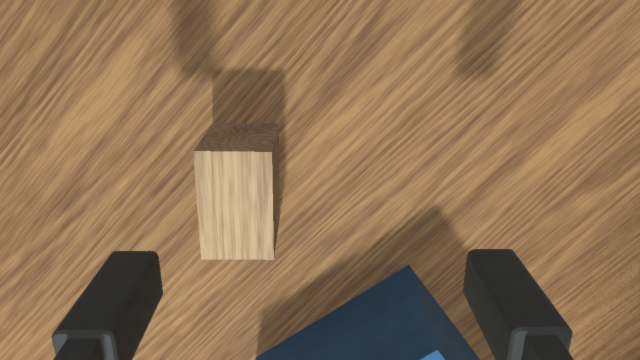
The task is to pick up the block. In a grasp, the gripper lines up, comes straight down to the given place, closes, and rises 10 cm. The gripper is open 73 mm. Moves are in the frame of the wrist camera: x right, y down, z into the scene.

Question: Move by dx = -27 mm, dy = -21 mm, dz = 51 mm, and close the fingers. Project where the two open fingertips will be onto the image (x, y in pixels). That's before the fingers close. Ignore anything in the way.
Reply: (128, 184) and (344, 183)

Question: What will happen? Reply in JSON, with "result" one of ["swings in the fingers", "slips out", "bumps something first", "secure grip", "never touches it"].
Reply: {"result": "secure grip"}
